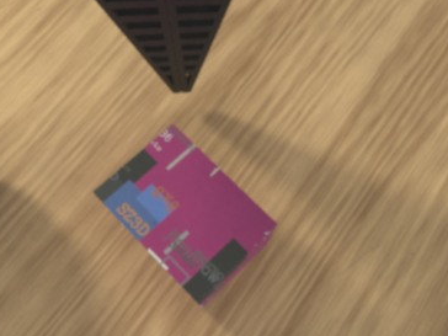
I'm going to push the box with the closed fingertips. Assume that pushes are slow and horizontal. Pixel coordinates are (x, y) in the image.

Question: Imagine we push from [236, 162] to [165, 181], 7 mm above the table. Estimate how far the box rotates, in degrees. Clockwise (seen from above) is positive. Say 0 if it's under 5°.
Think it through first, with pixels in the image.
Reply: In the image, it goes mostly left.
The center of mass is at [188, 220]. Projected to the push's height, it's at [190, 228].
The push's line passes above the center of mass.
Pushing left, above the center of mass, turns it counterclockwise.
Answer: -35
